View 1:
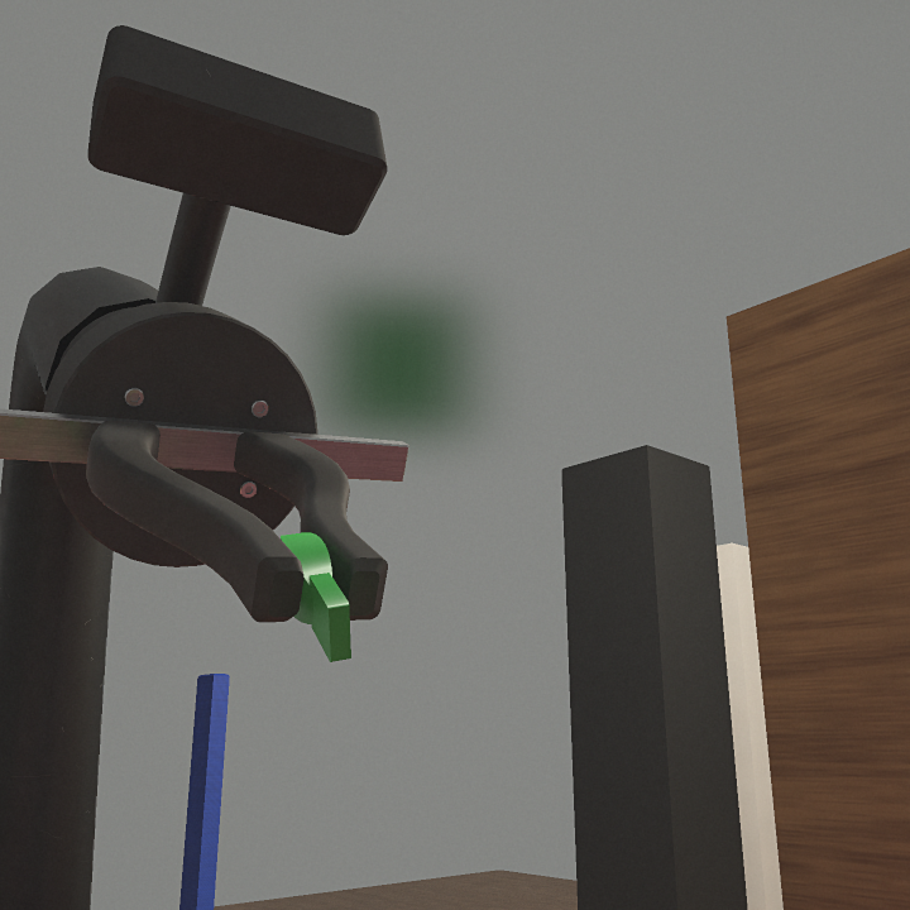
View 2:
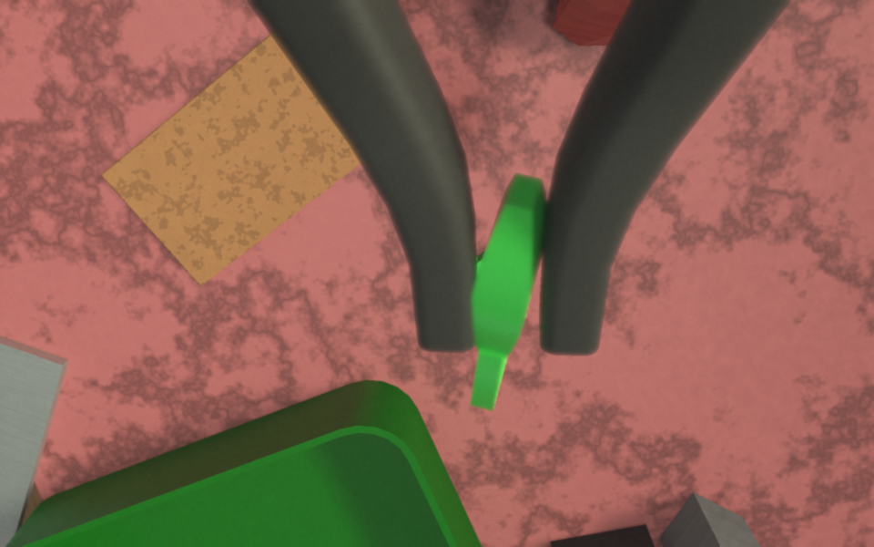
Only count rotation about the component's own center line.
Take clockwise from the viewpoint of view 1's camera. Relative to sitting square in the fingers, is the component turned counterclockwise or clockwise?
counterclockwise
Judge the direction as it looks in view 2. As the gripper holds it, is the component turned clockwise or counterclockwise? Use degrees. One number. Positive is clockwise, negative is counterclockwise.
12
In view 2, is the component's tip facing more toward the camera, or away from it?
away
